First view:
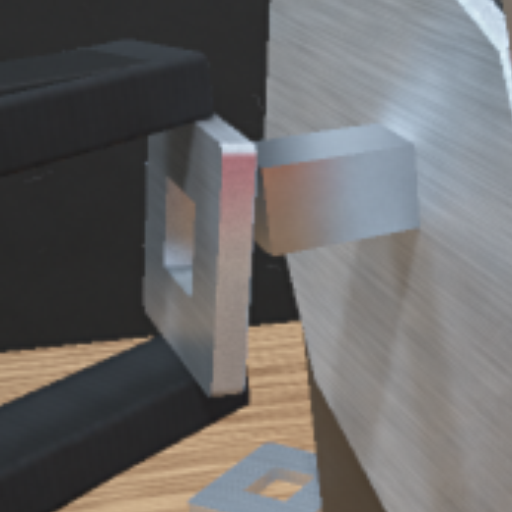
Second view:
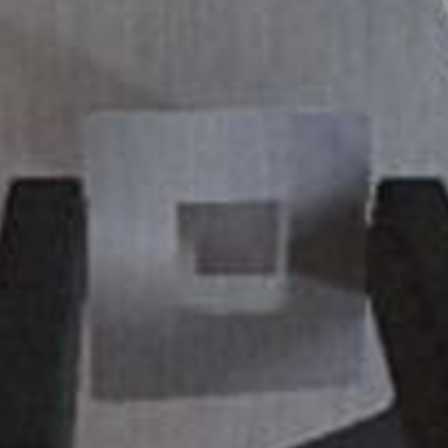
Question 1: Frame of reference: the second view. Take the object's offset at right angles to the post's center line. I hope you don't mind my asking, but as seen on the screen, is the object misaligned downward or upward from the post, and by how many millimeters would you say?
Downward, 1.9 mm
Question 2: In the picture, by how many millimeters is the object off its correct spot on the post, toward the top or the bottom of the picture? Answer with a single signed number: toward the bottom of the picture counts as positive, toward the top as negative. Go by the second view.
+1.9 mm
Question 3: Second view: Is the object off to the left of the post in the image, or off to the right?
It's off to the left.
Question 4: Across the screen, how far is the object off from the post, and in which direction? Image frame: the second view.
3.4 mm to the left
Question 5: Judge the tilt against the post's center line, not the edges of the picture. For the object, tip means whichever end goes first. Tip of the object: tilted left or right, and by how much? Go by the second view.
Left by 9°
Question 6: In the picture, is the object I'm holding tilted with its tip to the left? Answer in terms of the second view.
Yes
